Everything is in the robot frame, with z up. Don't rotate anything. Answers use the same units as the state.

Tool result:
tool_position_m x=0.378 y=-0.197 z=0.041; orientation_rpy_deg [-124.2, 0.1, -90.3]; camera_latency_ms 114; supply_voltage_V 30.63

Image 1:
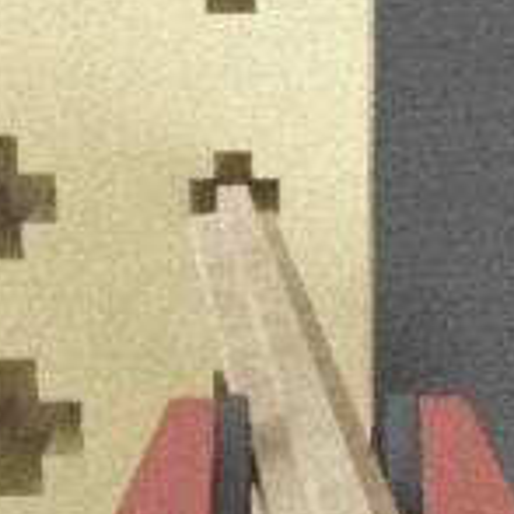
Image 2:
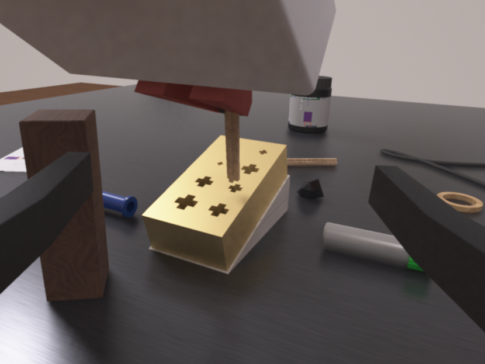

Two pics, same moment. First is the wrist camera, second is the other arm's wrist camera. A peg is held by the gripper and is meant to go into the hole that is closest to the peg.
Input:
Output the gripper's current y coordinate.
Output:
-0.197 m
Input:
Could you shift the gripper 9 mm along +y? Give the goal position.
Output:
x=0.378 y=-0.188 z=0.041
